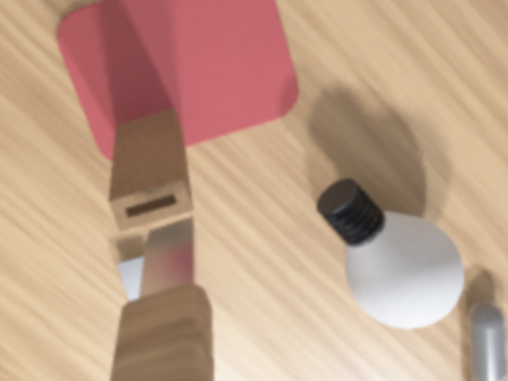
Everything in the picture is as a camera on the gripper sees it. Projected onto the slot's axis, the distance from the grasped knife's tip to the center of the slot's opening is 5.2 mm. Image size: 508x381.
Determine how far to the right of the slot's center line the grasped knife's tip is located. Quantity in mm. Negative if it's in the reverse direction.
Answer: +5.6

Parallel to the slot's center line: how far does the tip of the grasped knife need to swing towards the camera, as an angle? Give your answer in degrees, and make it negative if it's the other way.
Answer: +2

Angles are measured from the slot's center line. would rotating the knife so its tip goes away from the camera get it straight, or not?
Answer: no

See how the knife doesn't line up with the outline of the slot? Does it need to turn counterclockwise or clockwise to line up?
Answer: clockwise

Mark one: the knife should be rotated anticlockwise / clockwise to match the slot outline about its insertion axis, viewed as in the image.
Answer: clockwise

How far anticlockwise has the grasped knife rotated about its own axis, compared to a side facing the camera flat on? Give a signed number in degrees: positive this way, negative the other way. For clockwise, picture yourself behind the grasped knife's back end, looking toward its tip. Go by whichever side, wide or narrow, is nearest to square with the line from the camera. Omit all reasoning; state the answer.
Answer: +25

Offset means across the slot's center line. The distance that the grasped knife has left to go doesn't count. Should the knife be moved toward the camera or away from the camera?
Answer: toward the camera

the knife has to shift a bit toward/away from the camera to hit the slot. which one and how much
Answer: toward, 3.3 mm

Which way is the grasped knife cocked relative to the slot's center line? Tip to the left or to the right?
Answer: Right

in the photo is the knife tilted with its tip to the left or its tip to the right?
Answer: right
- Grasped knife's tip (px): x=171, y=224
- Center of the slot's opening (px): x=150, y=206
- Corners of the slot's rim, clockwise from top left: x=124, y=208, x=174, y=193, x=177, y=203, x=128, y=218
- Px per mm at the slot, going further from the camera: 3.2
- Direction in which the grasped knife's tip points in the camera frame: [0.10, -0.34, 0.94]
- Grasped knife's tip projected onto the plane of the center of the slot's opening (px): x=171, y=215
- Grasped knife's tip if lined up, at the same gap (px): x=151, y=214
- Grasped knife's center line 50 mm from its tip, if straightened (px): x=179, y=337
